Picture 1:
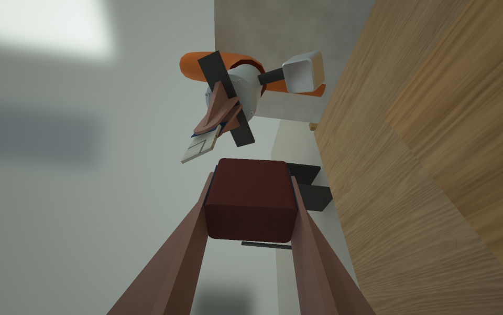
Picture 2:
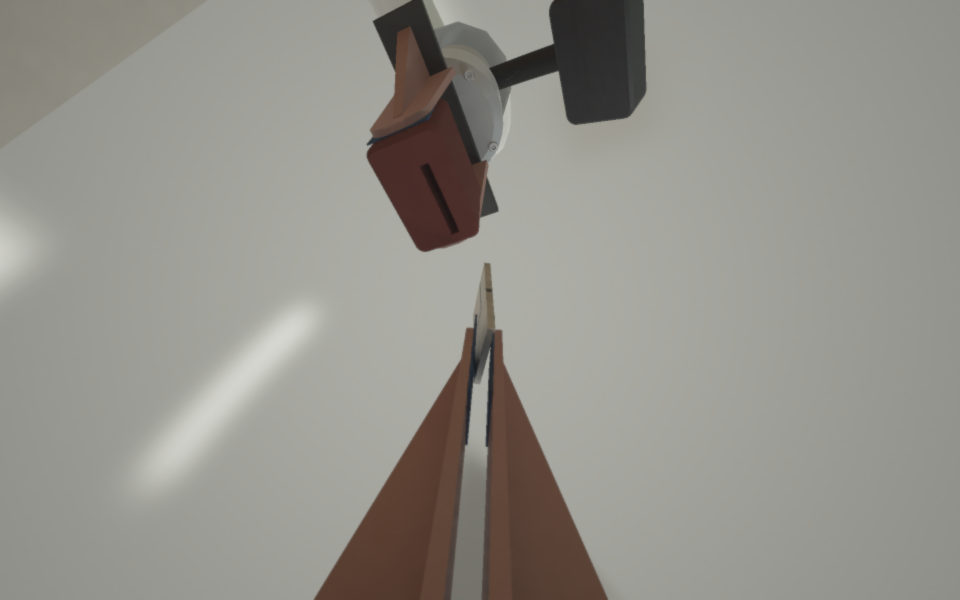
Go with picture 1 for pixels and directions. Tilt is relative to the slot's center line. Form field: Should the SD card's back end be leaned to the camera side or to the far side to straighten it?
The back end should be leaned 2.0° to the far side.
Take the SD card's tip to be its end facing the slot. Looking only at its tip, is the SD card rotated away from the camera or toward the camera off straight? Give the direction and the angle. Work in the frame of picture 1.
Away from the camera, 2.0°
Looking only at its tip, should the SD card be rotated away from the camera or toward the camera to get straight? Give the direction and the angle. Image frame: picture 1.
Toward the camera, 2.0°
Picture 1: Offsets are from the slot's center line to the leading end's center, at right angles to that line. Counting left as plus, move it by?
-32 mm
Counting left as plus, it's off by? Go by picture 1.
32 mm
